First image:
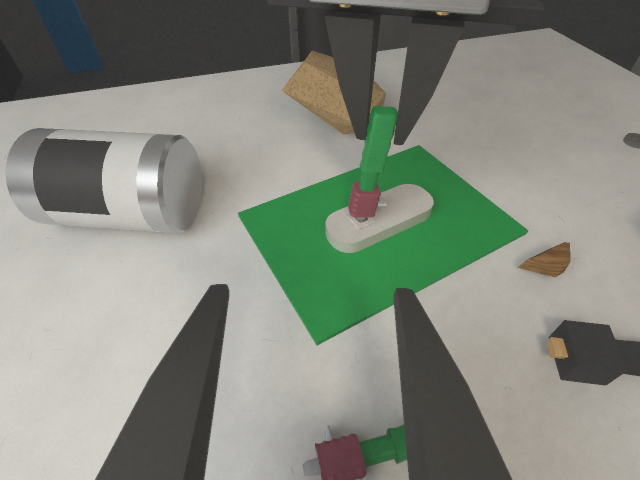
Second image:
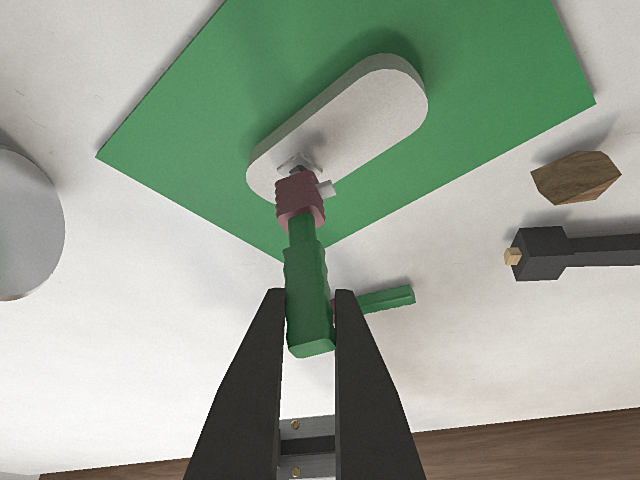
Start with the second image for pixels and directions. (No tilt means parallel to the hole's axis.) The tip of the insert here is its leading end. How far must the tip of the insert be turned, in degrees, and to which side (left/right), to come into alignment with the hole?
5.3 degrees, right

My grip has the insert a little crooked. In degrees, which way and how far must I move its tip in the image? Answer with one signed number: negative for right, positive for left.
-5.3°

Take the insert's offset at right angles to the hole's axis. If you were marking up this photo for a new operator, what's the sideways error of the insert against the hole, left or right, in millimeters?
Left, 0.9 mm

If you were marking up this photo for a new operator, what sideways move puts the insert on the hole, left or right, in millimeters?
Right, 0.9 mm

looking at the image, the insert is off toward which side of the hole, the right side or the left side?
the left side

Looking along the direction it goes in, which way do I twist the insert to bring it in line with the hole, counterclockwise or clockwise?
Twist it 22.6° counterclockwise.

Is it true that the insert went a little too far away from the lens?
Yes

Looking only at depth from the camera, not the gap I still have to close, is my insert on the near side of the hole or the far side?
It's on the far side.

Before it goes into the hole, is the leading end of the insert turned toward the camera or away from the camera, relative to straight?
away

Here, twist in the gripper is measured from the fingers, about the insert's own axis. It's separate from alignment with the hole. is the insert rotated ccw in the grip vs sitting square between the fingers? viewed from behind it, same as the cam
yes

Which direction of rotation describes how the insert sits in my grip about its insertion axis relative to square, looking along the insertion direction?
Counterclockwise

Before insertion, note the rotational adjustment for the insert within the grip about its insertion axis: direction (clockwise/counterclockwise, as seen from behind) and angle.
Clockwise, 22.2°
